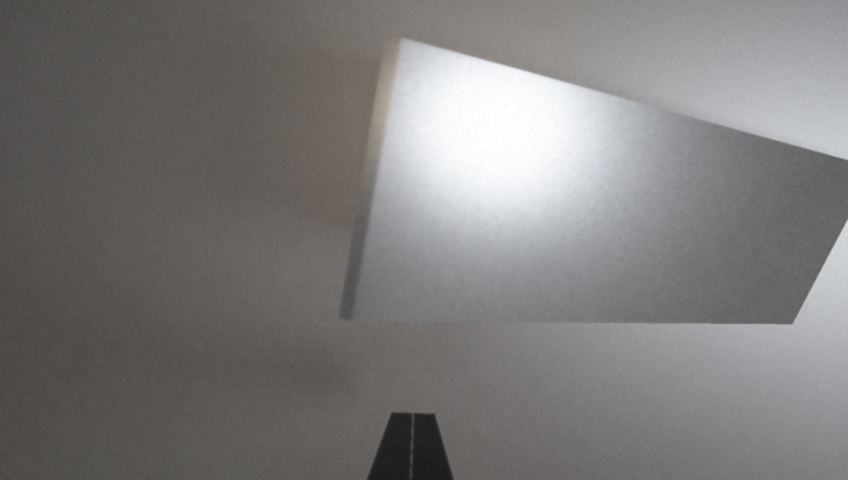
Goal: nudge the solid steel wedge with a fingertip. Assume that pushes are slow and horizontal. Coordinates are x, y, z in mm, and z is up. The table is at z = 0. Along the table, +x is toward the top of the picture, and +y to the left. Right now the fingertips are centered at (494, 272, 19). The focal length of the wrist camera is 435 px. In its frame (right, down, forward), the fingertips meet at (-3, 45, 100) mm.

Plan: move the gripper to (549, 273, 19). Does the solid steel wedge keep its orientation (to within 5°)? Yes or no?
No

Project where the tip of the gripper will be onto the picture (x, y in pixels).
(402, 200)
